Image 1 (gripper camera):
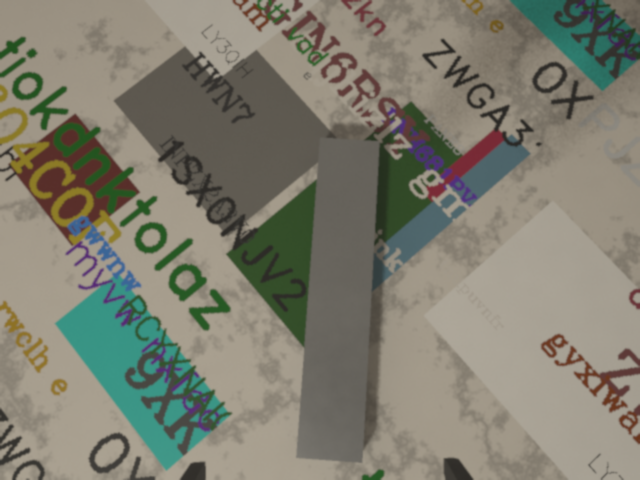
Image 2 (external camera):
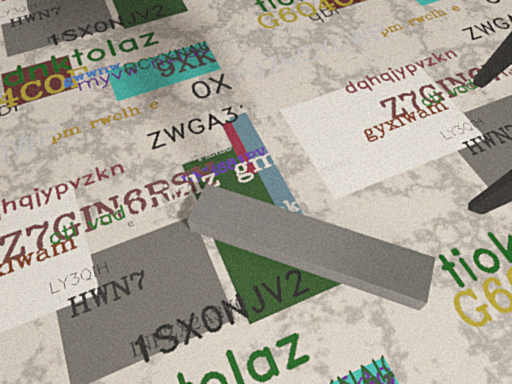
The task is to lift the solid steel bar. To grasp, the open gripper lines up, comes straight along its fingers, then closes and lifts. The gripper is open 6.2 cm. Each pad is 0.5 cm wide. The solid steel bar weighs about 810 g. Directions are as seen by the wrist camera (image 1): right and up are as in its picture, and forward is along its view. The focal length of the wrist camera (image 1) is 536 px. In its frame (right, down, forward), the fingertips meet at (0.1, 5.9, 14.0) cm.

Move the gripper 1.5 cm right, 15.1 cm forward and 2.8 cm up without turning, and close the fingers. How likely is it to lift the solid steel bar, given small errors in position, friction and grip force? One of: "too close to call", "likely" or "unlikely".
too close to call

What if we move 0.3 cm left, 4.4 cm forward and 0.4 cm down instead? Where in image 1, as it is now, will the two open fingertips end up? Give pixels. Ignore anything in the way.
(223, 427) and (404, 424)

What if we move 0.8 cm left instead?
(176, 469) and (414, 465)
